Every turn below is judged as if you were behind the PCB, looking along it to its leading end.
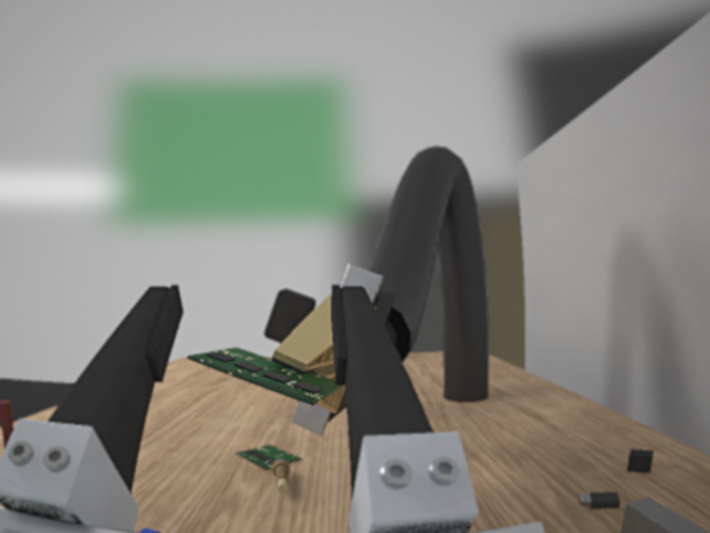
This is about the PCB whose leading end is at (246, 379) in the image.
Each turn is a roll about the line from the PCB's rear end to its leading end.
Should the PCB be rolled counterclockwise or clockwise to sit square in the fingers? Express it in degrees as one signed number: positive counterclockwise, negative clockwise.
6
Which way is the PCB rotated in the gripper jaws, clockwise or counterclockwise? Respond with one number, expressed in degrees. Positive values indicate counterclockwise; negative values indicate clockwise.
-6
